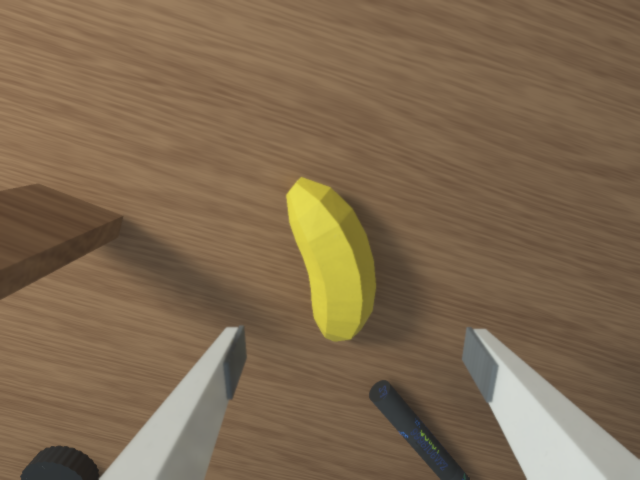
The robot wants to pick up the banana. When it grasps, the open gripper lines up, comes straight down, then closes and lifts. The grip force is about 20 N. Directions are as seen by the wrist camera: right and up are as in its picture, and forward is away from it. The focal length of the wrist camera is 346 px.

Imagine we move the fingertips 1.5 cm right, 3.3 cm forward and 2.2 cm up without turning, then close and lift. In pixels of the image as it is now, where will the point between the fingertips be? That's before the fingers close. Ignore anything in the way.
[379, 275]

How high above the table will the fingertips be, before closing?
3.6 cm

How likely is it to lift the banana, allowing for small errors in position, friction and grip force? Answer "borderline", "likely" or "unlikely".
unlikely

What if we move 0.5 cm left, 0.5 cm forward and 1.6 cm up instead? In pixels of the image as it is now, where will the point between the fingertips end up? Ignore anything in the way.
[339, 296]

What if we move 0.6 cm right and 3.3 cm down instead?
[370, 430]

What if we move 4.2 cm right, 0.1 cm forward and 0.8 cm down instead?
[464, 361]

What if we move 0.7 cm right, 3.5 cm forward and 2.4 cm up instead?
[361, 271]

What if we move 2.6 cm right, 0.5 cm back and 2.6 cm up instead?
[425, 273]

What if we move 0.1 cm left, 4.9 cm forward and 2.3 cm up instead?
[341, 269]

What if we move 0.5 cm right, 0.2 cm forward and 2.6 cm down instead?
[367, 409]

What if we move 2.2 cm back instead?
[361, 362]
